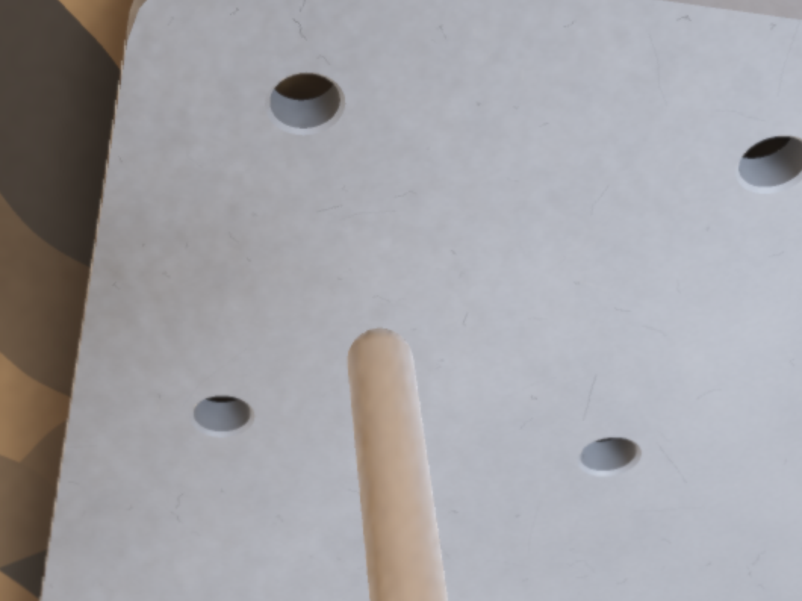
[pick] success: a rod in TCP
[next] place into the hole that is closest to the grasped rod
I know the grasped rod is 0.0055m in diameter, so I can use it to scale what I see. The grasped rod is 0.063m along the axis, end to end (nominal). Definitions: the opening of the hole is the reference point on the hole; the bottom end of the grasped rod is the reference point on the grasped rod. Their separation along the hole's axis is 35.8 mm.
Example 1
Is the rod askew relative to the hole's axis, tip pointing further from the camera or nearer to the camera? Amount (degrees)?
0.0°
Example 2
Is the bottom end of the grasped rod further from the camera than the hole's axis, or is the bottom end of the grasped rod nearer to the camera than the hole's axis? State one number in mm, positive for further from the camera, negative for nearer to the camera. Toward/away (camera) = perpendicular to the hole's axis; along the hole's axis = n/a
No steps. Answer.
-2.6
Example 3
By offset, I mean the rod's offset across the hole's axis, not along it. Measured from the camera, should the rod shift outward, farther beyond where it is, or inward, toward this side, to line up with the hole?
Outward
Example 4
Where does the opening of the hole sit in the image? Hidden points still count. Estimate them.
(305, 104)
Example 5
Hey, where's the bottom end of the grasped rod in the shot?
(377, 336)
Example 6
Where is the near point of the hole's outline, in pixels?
(302, 76)
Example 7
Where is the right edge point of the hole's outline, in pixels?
(340, 100)
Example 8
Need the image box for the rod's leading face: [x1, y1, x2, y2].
[362, 326, 391, 346]
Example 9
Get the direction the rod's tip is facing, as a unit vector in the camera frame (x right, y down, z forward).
[0.00, -0.65, 0.76]
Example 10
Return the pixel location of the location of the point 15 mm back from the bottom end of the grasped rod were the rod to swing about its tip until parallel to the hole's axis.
(395, 483)
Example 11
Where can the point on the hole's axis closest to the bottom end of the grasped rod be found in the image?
(326, 361)
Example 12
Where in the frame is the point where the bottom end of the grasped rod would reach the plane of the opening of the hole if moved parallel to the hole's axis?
(346, 80)
